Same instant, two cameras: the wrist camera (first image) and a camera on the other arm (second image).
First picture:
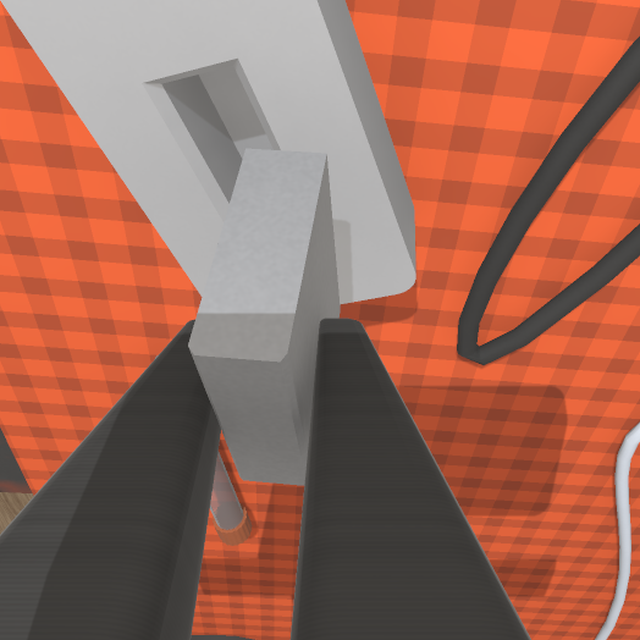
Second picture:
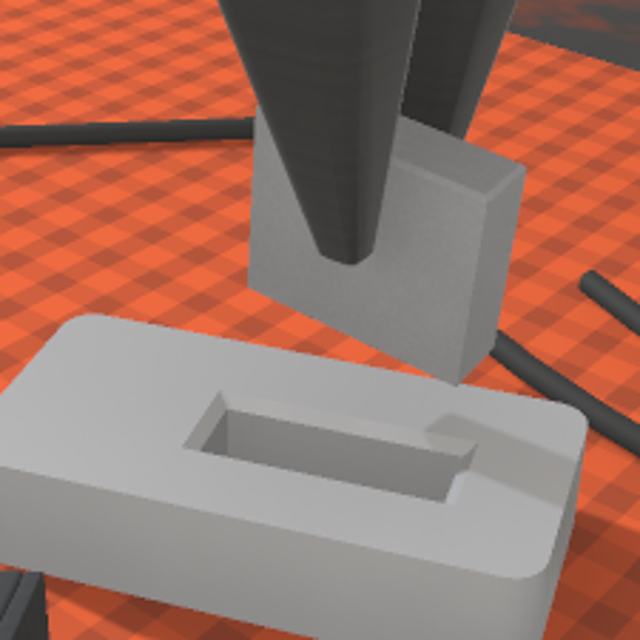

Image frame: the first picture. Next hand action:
Swing the grasped part's back end 3° to the right and 7° nearer to the camera, pivoting on its leading end. Twist it 16° anticlockwise, as seen from its back end. Shift the grasped part 9.9 mm to the left and 3.5 mm further from the camera. Then guide it straight in.
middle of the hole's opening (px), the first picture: [244, 175]
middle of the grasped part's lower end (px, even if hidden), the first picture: [299, 235]
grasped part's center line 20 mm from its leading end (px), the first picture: [275, 350]
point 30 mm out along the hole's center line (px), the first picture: [213, 315]
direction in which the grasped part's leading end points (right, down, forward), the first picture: [0.09, -0.79, 0.60]
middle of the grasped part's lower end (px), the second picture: [368, 321]
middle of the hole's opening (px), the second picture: [331, 444]
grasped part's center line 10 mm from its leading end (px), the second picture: [374, 265]
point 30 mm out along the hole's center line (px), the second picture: [337, 262]
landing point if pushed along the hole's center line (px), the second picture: [364, 407]
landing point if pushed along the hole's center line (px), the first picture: [308, 171]
